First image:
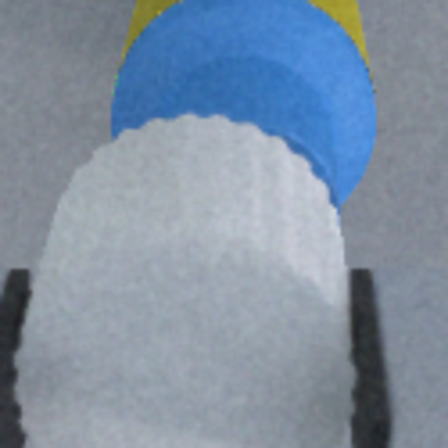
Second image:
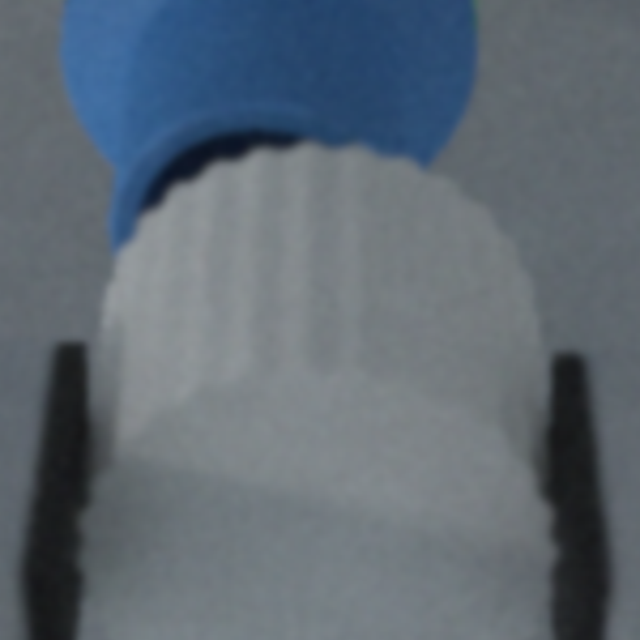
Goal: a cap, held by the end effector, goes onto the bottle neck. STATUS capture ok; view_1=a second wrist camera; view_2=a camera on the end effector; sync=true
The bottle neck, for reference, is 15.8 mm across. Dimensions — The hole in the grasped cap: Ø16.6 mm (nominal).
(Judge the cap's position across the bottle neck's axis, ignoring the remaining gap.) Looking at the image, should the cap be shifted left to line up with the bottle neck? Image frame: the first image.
No
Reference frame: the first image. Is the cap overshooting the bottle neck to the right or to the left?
left
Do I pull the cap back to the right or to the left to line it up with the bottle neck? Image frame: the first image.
right
